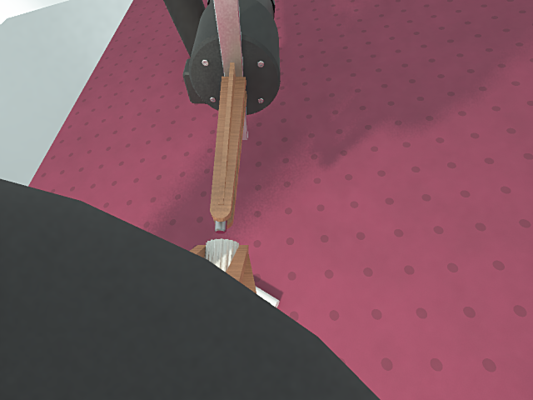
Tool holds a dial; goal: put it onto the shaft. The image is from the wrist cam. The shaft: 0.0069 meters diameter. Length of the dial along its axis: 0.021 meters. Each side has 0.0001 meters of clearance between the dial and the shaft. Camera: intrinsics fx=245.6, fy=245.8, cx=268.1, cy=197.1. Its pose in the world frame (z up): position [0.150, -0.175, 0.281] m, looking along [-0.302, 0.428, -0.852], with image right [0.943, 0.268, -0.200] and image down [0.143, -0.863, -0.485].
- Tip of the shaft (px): (220, 232)
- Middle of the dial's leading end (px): (223, 244)
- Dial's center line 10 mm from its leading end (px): (221, 262)
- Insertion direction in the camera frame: [0.00, -0.87, 0.48]
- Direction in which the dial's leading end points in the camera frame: [0.00, -0.87, 0.48]
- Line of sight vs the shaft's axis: 69.4°
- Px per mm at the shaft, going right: 1.8
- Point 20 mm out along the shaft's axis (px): (216, 267)
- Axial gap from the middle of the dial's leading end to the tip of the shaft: 7.5 mm
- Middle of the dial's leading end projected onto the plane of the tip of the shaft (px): (224, 231)
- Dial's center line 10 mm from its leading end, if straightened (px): (221, 262)
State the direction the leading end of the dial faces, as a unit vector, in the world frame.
[-0.27, 0.96, 0.01]
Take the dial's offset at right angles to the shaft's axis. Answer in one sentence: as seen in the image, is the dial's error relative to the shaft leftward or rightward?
Its error is rightward.
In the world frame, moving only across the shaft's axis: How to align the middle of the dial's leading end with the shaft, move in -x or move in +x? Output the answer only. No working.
-x
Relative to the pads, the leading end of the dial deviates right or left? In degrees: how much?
0.0°
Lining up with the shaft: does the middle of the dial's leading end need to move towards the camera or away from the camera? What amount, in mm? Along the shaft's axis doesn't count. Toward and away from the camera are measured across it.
Away, 1.4 mm
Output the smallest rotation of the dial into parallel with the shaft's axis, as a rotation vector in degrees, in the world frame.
[0, 0, 0]
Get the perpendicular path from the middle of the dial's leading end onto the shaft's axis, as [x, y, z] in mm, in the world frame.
[-2.5, -0.7, -0.5]
